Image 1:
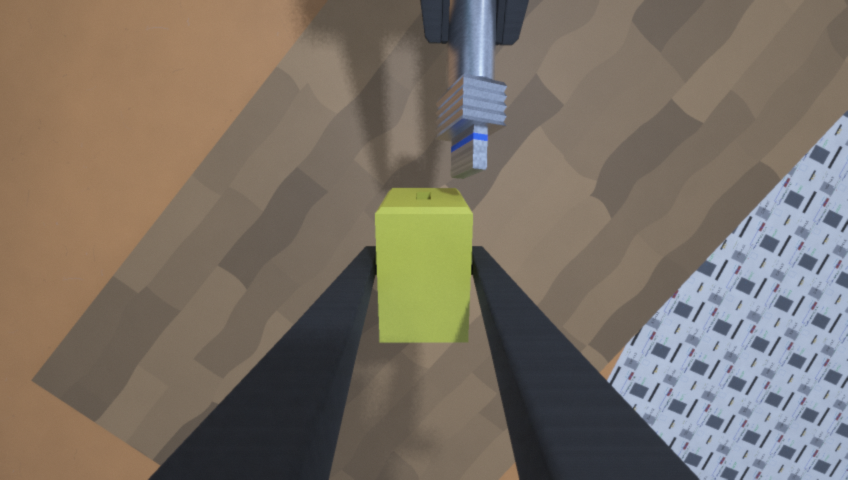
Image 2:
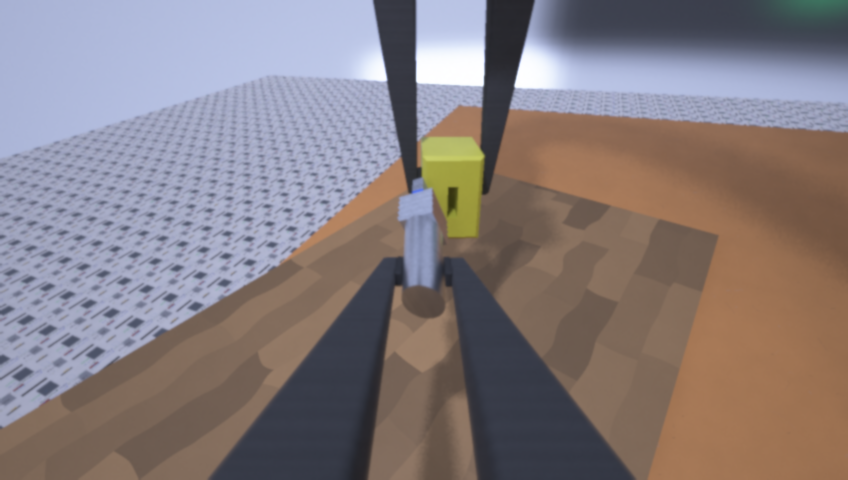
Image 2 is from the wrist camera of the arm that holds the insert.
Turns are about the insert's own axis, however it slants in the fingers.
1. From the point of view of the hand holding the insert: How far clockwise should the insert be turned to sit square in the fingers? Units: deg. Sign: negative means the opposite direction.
+20.4
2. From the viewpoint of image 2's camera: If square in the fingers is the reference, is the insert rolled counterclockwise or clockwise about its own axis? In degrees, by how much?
Counterclockwise, 20.4°
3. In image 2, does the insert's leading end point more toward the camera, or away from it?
Away
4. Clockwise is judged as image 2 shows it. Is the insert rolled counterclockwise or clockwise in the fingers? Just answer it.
Counterclockwise
